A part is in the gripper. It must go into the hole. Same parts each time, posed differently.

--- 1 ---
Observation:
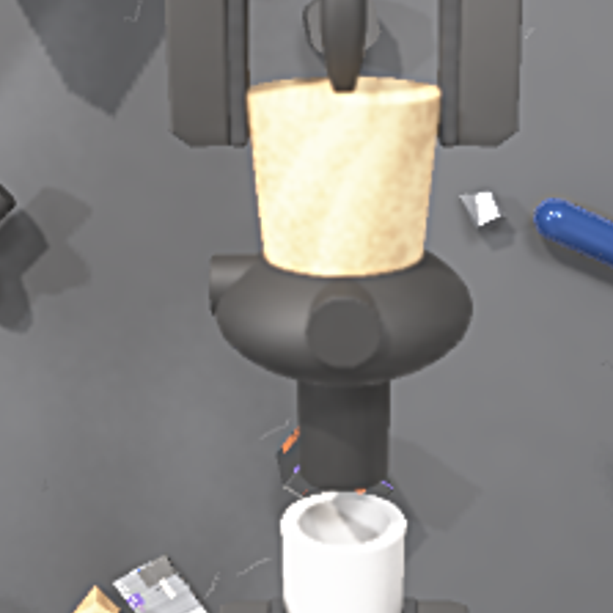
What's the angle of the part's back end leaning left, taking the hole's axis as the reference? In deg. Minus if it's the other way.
0
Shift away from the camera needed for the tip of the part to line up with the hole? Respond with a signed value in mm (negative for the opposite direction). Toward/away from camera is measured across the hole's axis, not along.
0.0
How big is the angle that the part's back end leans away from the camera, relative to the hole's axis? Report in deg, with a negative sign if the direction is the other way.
0
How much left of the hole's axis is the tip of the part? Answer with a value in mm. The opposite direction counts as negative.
0.0
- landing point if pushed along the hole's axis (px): x=343, y=521
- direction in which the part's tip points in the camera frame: [0.00, 0.90, 0.43]

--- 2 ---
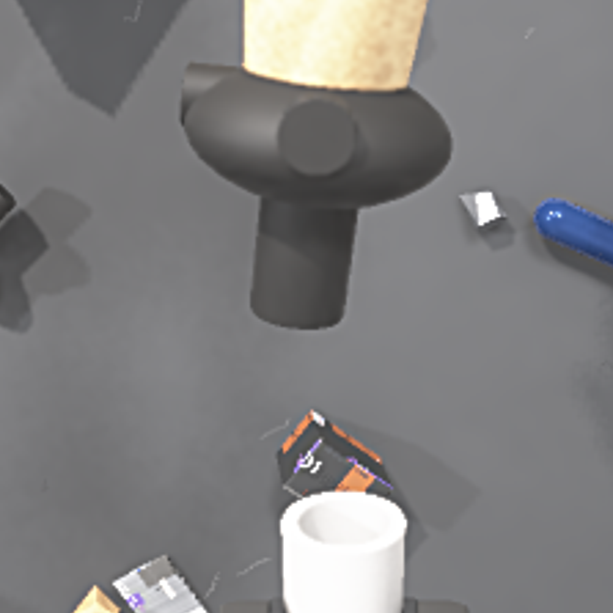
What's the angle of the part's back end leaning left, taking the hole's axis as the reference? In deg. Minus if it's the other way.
-7
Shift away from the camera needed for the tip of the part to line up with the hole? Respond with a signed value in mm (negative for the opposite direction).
-1.1
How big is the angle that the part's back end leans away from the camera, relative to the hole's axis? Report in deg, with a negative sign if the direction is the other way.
-1
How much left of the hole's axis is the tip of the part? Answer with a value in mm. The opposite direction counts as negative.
5.9
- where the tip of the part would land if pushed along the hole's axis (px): x=300, y=518
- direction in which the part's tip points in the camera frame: [-0.13, 0.89, 0.43]

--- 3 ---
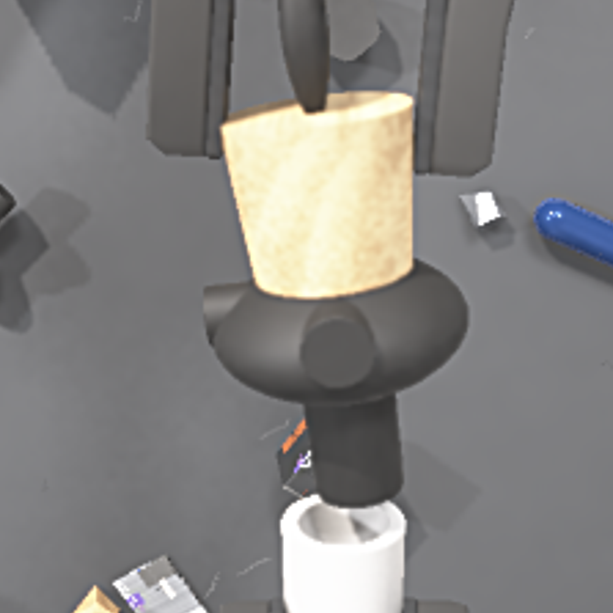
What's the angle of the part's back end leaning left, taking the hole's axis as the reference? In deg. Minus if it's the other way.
6
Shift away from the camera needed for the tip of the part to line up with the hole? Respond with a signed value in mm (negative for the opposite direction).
0.8
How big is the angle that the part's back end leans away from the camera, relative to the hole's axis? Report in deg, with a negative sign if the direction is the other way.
0
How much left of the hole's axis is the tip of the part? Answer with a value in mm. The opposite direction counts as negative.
-2.2
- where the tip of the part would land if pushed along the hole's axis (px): x=359, y=524
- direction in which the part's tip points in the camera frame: [0.11, 0.90, 0.43]

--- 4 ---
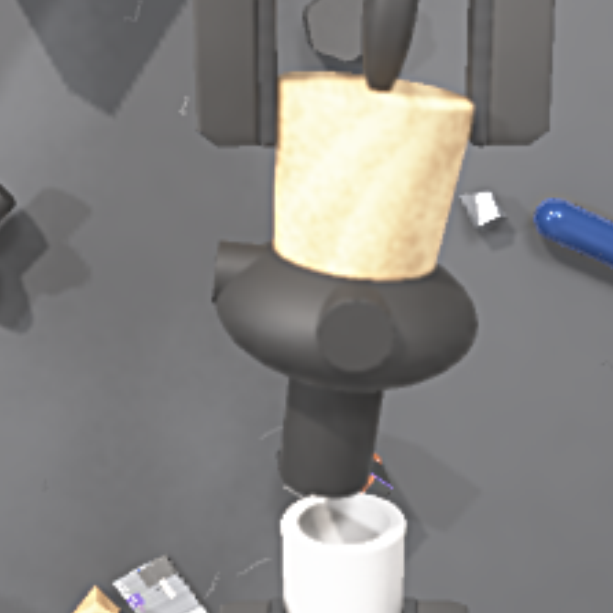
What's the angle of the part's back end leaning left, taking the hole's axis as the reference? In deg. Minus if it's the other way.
-7
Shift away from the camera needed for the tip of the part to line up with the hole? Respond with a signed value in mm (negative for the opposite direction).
3.5
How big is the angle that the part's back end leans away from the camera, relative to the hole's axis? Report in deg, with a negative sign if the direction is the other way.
0
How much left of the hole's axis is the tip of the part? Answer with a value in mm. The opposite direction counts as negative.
2.6
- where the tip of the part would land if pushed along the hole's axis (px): x=324, y=534
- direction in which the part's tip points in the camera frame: [-0.13, 0.90, 0.42]

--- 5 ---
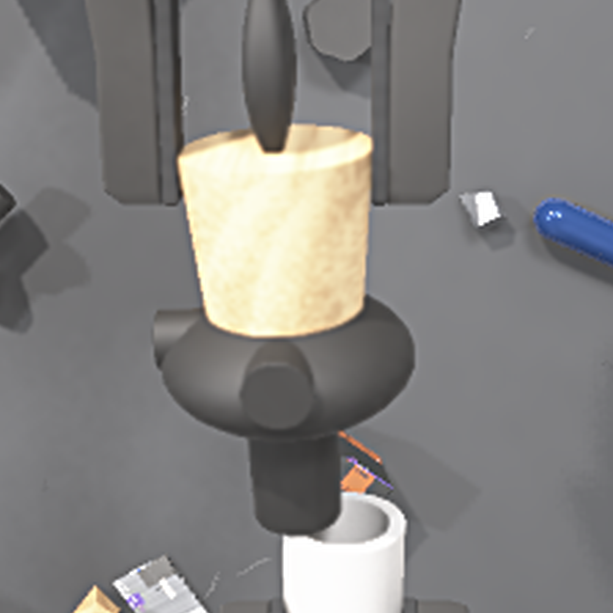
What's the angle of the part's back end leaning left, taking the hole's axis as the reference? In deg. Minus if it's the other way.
2
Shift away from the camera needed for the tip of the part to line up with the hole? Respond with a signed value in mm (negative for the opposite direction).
-0.2
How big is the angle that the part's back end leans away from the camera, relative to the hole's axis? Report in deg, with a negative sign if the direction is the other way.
-3
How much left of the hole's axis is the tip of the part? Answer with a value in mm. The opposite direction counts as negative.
6.1
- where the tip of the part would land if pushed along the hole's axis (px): x=298, y=521
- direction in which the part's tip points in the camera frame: [0.04, 0.88, 0.47]

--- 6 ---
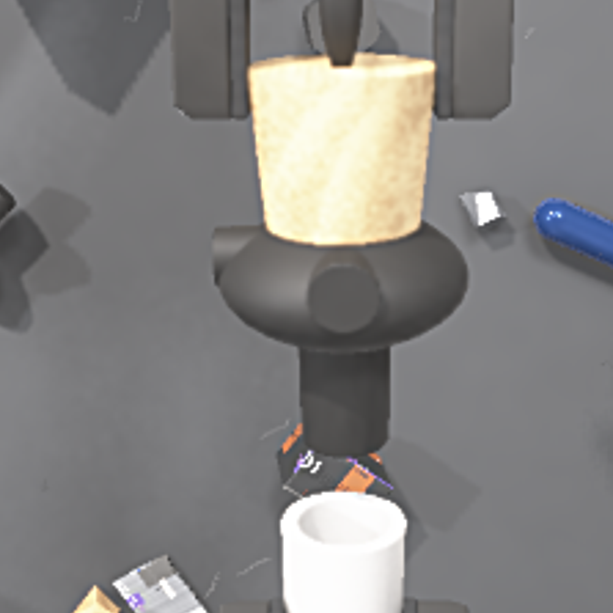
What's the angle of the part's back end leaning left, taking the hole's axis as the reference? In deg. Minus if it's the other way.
1
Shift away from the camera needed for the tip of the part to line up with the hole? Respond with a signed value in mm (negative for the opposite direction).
-5.2
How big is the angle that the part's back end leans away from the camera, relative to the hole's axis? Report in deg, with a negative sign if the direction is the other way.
0
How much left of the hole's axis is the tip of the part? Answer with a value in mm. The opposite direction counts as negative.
-0.2
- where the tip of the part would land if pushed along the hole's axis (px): x=345, y=503
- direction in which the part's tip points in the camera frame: [0.01, 0.90, 0.43]
